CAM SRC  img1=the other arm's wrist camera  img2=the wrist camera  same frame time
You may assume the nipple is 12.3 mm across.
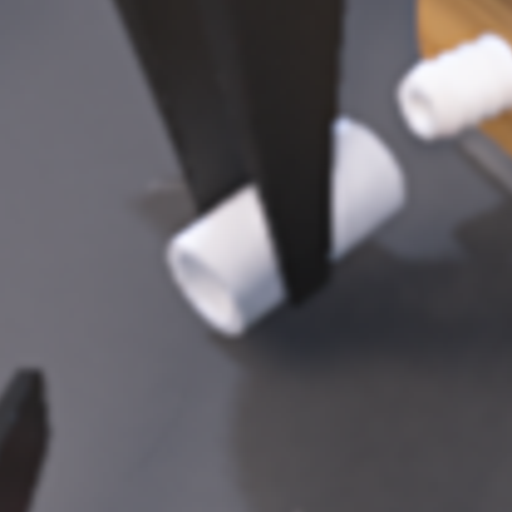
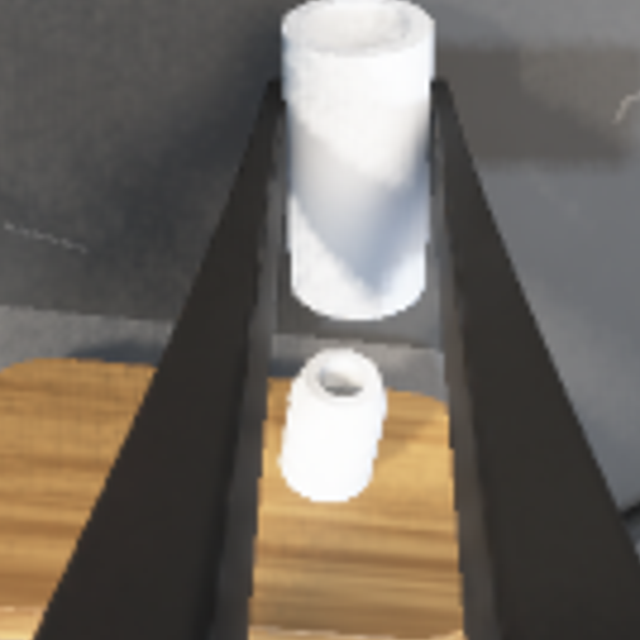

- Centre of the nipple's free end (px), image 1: x=419, y=108
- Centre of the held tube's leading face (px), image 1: x=368, y=166
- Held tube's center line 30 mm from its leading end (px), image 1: x=230, y=269
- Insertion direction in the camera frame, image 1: [0.80, -0.43, 0.42]
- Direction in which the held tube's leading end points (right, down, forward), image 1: [0.71, -0.59, 0.38]
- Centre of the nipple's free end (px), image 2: x=342, y=378
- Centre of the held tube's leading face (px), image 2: x=358, y=279
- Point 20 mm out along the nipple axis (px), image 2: x=364, y=261
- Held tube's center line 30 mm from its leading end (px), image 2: x=357, y=65
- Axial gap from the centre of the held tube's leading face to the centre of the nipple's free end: 9 mm
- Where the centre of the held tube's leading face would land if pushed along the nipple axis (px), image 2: x=348, y=330
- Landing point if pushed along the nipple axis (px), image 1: x=413, y=146
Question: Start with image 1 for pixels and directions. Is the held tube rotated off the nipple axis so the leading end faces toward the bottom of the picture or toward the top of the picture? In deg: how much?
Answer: Up, 11 degrees
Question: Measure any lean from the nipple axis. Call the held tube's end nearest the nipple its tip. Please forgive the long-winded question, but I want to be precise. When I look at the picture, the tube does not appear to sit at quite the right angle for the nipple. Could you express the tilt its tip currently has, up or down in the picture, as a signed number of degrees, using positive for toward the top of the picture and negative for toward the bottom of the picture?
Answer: +11°
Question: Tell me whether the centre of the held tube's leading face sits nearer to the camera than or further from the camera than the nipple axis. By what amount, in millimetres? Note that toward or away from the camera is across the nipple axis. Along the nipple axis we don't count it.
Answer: Further, 6 mm
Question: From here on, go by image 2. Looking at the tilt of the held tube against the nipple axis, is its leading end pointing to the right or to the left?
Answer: Right
